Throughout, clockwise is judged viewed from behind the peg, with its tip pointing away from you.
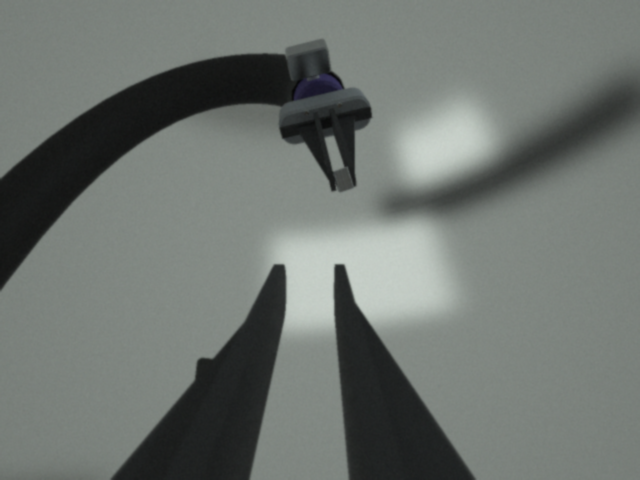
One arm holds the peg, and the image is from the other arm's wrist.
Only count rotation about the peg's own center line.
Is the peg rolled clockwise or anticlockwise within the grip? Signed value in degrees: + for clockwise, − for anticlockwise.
+6

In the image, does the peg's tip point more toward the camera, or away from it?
toward
